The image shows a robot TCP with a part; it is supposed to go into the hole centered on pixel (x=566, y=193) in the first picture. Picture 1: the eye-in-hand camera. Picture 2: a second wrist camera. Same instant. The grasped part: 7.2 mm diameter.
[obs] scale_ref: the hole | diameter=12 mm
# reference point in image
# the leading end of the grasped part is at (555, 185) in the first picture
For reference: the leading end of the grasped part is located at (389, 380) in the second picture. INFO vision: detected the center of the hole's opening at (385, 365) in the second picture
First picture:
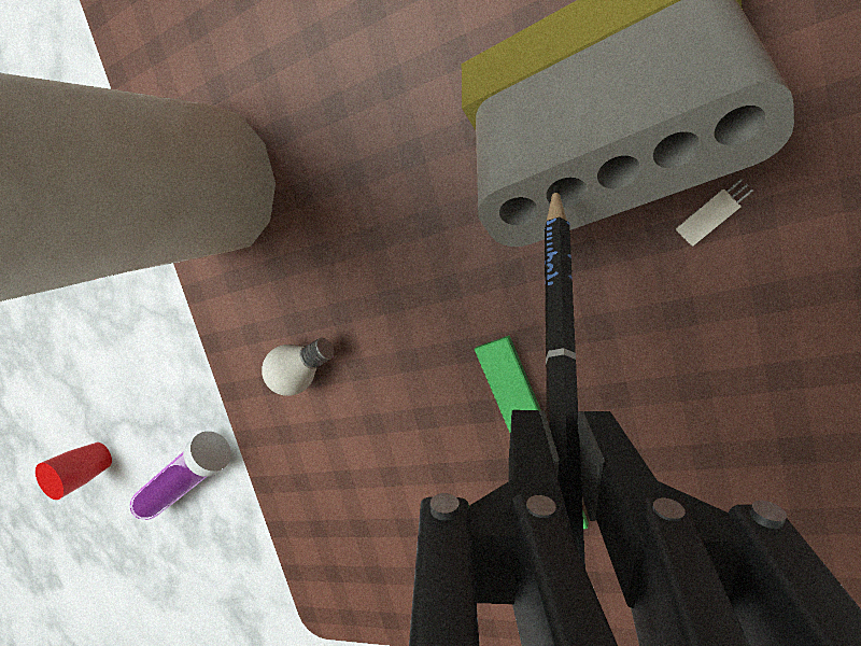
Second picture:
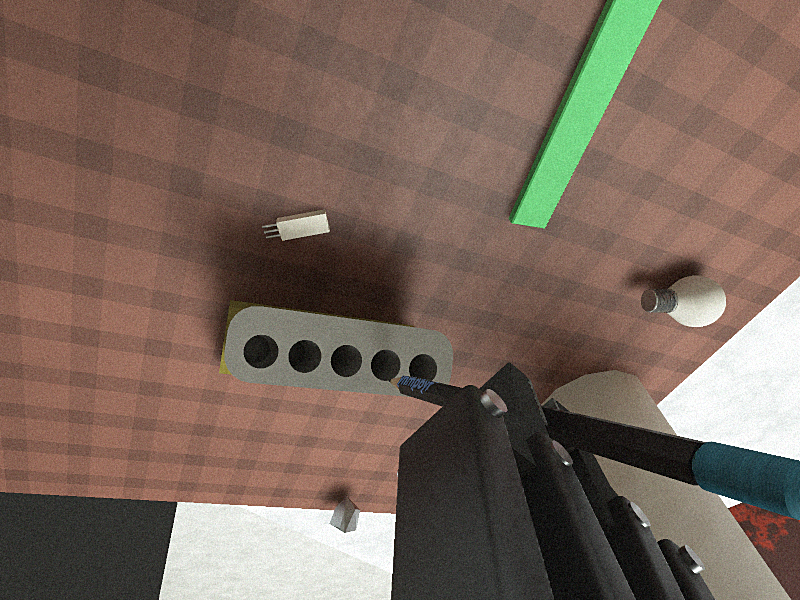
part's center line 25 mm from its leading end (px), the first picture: (557, 251)
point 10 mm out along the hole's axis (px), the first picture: (570, 216)
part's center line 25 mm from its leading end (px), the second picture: (417, 388)
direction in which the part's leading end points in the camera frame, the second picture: [-0.40, 0.04, 0.92]
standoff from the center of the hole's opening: 2 mm
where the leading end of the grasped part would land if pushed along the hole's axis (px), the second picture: (387, 380)
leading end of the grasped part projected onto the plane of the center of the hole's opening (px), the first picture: (555, 182)
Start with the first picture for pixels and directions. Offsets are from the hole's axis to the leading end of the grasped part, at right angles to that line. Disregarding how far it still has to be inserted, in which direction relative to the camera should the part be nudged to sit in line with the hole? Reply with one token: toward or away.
away
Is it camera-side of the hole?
Yes.
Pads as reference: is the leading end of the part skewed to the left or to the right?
right
